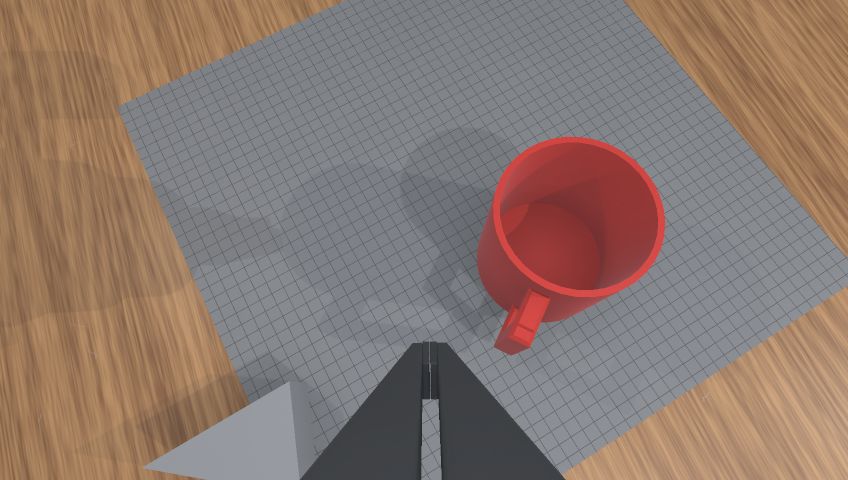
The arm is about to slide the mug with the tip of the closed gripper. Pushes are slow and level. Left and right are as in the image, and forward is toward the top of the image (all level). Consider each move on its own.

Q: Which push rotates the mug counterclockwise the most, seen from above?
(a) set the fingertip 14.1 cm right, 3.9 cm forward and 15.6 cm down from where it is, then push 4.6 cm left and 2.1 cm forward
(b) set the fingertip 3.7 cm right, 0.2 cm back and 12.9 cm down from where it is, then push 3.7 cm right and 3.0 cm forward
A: (b)

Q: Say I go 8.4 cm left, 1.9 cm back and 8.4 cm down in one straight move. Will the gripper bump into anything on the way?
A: No.

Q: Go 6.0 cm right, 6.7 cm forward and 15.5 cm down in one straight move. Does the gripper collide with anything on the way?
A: Yes
